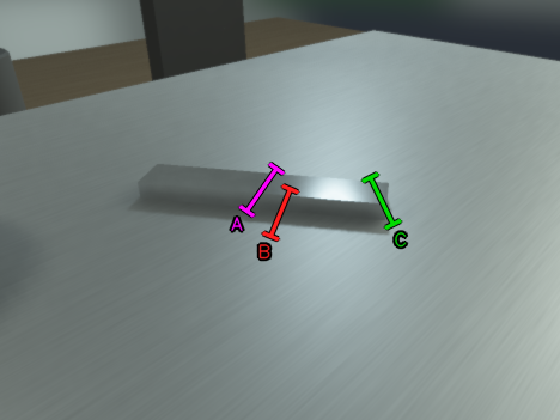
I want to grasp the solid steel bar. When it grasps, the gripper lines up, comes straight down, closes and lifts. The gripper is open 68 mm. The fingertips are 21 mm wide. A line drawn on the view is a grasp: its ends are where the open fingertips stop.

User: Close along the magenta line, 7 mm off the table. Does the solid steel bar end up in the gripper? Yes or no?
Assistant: Yes
